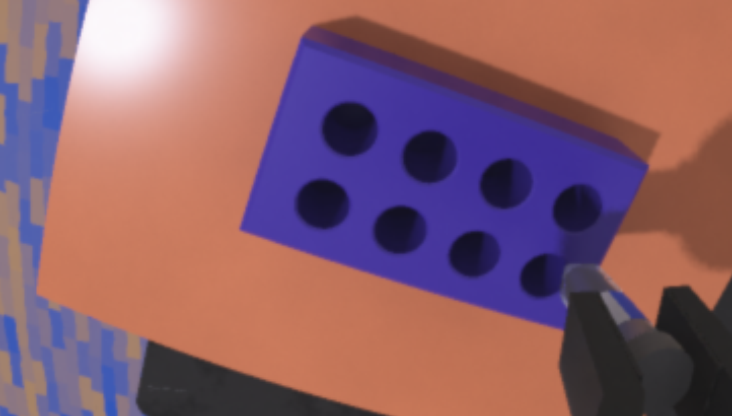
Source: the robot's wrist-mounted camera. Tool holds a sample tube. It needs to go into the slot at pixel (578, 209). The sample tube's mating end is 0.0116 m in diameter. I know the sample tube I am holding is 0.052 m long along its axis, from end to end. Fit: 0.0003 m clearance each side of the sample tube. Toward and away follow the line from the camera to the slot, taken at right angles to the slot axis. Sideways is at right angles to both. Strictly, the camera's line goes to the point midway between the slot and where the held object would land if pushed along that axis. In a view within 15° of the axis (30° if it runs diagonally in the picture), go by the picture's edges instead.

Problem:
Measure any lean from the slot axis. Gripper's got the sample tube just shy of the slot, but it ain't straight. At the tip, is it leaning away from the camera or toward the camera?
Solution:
Away
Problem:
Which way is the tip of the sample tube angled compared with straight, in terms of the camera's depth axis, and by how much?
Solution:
Away from the camera, 3°
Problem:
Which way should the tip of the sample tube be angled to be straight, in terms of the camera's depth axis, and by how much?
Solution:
Toward the camera, 3°
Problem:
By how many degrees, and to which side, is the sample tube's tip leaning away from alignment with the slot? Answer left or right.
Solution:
5 degrees, left
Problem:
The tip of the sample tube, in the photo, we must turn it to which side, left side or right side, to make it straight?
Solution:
right
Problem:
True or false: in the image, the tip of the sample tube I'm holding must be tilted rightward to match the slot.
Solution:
True
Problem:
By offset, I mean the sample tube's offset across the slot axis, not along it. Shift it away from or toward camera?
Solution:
Toward
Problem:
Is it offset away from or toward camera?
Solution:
Away
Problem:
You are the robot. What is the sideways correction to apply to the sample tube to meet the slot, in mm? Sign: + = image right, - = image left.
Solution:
+9.5 mm
